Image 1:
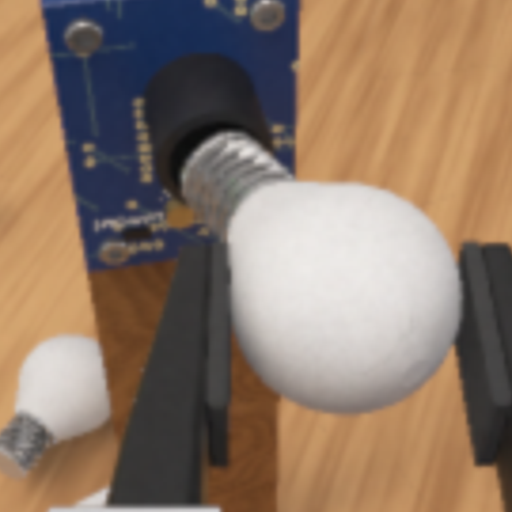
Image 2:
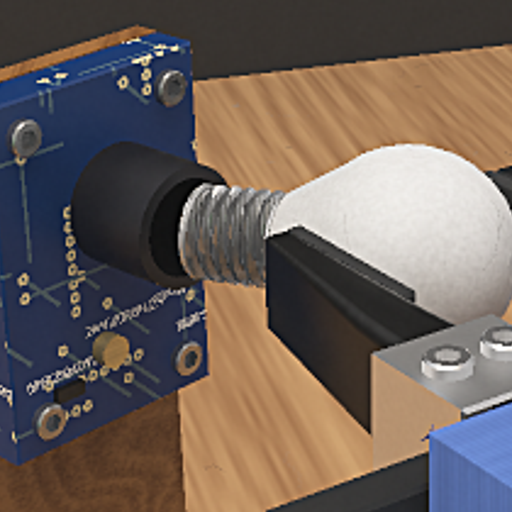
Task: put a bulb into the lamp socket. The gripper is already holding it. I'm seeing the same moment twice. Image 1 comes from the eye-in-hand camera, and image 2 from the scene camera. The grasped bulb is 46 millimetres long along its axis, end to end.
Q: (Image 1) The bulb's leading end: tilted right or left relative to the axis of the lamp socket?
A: Left
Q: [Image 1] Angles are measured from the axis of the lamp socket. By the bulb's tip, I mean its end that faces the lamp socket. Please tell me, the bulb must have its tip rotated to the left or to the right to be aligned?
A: To the right.
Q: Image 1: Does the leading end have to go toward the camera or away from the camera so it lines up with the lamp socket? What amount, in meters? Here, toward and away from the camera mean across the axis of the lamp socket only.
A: 0.000 m
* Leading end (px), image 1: (219,170)
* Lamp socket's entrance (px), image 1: (215,161)
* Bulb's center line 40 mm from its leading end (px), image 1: (383,340)
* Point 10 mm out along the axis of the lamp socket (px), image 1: (228,205)
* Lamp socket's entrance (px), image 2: (187,227)
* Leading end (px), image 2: (199,231)
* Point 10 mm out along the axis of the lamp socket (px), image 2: (236,245)
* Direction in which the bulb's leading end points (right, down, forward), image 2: [-0.90, -0.09, 0.43]
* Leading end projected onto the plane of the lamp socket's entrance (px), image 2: (188,227)
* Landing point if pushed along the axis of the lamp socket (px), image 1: (216,161)
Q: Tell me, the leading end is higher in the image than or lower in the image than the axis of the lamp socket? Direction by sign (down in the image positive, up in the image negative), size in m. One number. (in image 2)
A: 0.000
